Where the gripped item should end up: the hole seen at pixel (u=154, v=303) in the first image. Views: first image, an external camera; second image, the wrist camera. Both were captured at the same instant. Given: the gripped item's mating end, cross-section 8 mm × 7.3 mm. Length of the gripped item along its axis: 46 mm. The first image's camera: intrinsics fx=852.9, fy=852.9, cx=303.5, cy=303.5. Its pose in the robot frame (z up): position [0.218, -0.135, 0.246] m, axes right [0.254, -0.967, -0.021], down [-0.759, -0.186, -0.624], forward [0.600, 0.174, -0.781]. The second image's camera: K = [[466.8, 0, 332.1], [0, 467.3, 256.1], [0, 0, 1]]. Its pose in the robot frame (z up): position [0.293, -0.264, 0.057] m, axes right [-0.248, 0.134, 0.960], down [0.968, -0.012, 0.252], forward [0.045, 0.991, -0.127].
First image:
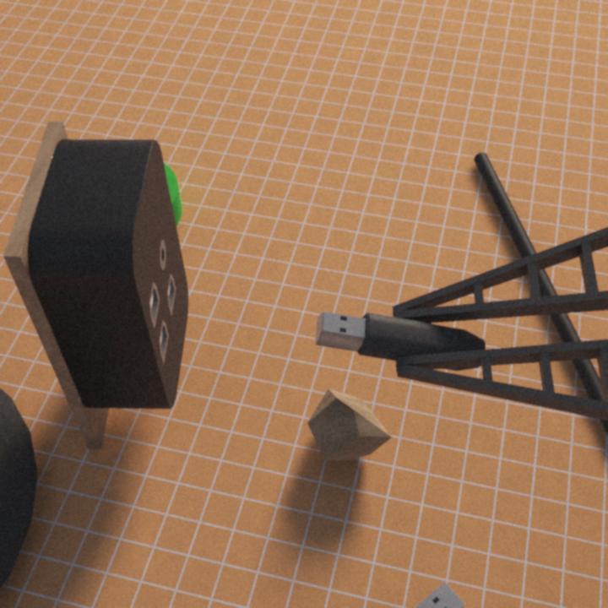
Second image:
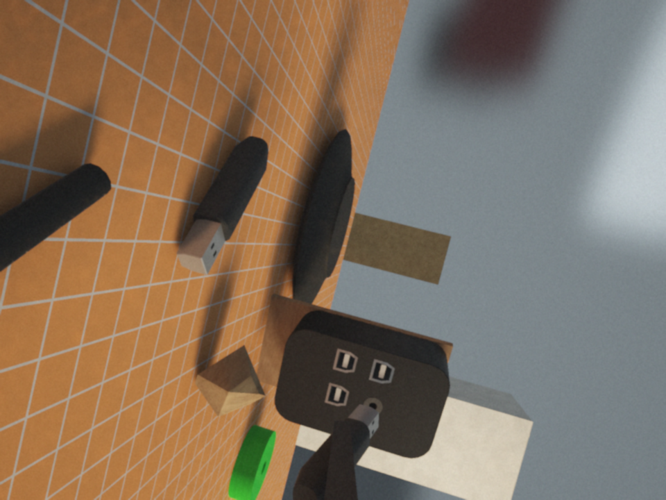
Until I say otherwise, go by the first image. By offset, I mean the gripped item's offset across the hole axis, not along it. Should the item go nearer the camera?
No
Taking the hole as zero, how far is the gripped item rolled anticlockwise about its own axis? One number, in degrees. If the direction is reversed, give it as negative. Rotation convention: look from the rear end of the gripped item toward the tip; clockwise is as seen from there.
11.9
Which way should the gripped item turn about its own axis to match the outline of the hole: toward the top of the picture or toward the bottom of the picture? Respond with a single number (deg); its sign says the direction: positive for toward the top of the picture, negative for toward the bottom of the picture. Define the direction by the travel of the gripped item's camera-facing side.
11.9
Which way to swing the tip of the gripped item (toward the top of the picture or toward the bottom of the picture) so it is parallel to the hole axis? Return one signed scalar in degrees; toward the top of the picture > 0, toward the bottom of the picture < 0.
-9.0
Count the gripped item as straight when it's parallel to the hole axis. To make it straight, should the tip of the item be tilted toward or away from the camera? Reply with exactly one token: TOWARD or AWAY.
AWAY
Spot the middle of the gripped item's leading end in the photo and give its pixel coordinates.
[319, 326]
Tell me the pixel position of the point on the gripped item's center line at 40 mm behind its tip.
[458, 350]
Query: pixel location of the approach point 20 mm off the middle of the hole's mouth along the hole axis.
[227, 304]
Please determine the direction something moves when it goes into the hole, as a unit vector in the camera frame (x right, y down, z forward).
[-1.00, -0.01, 0.03]
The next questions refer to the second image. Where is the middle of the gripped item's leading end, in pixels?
[369, 416]
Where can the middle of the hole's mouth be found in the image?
[382, 372]
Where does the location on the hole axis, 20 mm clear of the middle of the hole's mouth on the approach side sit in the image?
[378, 395]
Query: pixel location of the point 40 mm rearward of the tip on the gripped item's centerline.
[316, 484]
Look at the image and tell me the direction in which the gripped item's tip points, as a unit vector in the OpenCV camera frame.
[0.44, -0.16, 0.89]
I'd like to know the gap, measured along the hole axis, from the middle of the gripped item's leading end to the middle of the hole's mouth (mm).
45.1 mm
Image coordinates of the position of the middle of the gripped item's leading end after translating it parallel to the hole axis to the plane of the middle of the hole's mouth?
[380, 360]
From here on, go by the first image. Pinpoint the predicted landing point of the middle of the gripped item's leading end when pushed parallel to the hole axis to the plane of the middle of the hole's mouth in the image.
[152, 324]
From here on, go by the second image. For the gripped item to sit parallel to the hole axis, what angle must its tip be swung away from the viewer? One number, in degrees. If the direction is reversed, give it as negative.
-0.7
